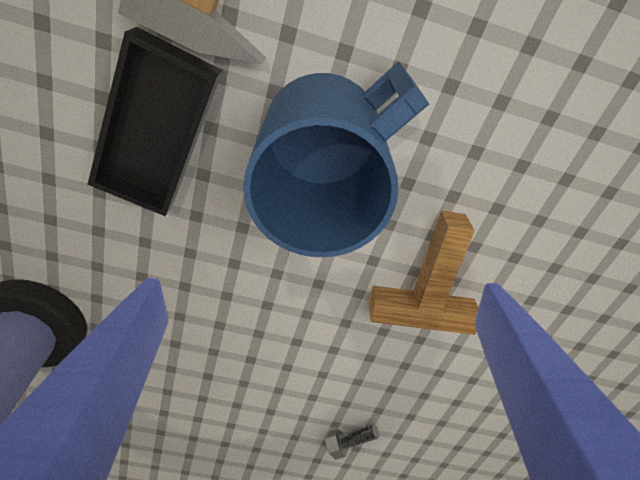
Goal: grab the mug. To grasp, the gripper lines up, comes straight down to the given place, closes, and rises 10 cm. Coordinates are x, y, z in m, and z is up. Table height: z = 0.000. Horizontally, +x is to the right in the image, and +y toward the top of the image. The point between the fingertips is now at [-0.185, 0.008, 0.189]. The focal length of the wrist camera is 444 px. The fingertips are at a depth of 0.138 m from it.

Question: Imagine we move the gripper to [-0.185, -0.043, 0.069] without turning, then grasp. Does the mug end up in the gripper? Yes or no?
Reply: No
